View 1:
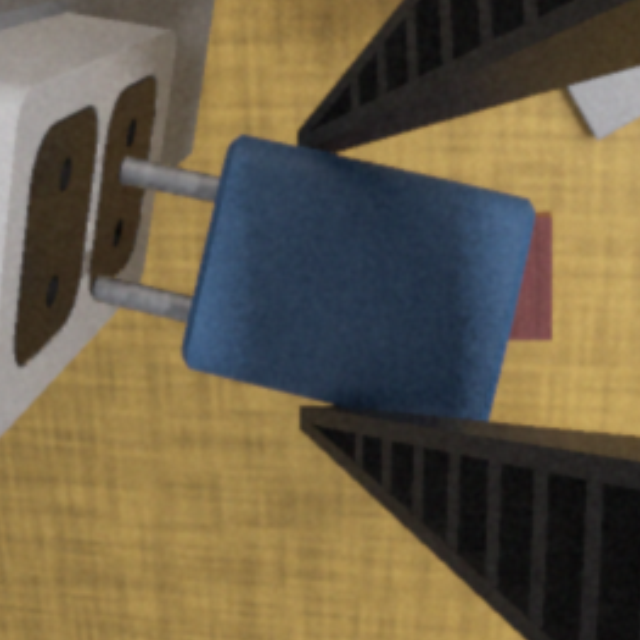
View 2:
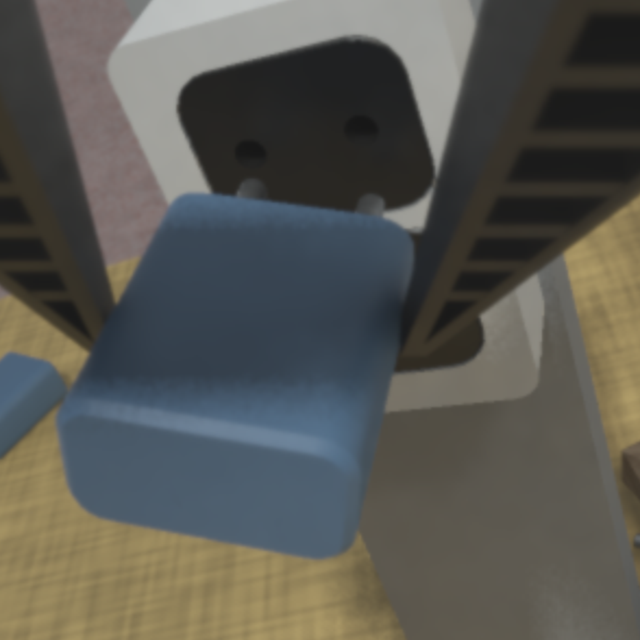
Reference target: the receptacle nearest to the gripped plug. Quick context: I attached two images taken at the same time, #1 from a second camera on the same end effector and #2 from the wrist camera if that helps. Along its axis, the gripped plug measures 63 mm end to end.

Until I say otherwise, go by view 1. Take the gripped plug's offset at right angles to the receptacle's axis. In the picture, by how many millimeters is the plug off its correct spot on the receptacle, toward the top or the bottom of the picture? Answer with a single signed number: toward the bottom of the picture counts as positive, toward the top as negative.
-2.5 mm
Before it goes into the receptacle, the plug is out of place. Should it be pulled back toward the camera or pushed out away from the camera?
Pulled back
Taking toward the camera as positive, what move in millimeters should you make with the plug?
5.8 mm
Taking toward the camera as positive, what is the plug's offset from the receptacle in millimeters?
-5.8 mm
